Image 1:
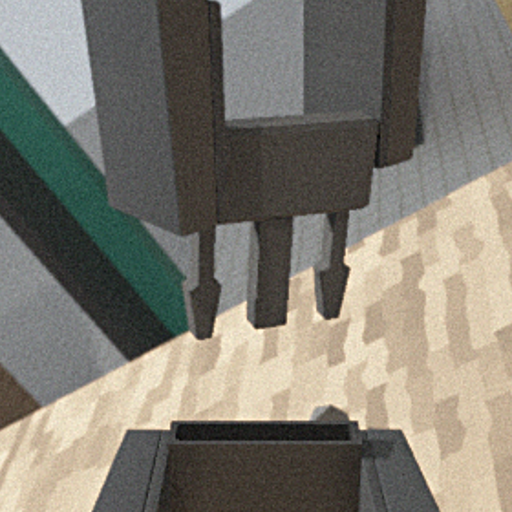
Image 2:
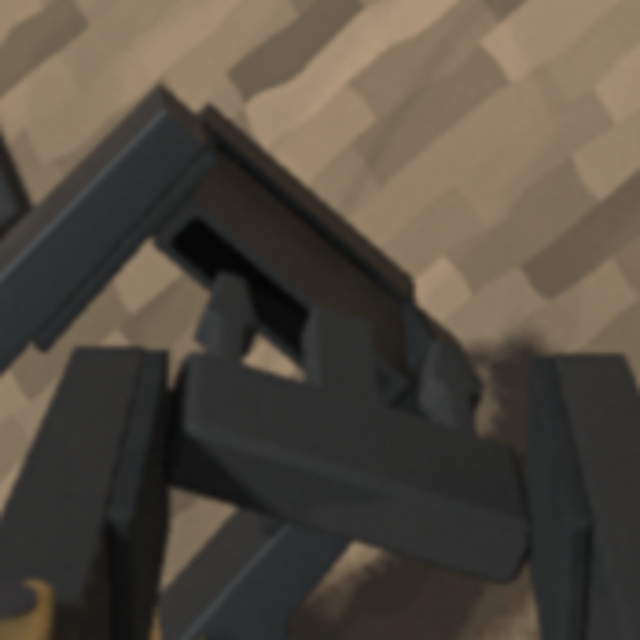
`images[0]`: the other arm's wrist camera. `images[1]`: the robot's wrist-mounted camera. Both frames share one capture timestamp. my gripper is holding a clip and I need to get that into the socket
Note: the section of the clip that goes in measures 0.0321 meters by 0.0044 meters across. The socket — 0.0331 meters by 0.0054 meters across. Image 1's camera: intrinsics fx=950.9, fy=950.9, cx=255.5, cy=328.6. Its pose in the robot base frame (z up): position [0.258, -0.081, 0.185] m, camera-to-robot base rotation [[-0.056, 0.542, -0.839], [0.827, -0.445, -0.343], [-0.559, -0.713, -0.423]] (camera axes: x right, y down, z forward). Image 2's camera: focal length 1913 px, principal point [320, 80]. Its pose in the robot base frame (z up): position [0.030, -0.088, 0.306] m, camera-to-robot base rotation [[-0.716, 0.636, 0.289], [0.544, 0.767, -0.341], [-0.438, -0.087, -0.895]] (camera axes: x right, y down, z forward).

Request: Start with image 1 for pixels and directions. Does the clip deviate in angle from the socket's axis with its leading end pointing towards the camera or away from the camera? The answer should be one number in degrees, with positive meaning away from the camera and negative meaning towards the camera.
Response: 0

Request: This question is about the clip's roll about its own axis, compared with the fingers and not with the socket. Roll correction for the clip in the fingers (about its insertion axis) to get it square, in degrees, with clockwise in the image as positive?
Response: -19°

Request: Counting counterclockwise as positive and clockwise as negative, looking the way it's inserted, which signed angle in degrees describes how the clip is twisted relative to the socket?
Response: 23°

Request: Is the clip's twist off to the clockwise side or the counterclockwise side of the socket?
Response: counterclockwise

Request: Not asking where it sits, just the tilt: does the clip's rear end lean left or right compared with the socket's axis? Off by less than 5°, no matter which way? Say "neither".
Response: neither

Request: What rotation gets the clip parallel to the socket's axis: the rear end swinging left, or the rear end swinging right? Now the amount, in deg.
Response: 3° left

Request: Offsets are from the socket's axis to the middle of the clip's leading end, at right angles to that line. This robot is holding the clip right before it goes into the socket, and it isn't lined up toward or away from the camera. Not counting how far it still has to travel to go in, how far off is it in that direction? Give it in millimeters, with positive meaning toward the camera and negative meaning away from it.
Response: -9.1 mm
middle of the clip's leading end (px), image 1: [266, 323]
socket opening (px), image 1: [264, 432]
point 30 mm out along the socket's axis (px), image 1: [265, 286]
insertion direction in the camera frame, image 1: [0.00, 0.88, 0.47]
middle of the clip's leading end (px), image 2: [335, 326]
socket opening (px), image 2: [281, 314]
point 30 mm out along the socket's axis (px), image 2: [276, 429]
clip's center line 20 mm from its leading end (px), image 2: [342, 414]
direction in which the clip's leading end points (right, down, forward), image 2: [-0.03, -0.33, 0.94]
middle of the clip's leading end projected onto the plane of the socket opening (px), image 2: [333, 264]
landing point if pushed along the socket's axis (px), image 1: [265, 405]

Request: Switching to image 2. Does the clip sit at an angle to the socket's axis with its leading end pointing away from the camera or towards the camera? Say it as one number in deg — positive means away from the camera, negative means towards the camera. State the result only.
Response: -2
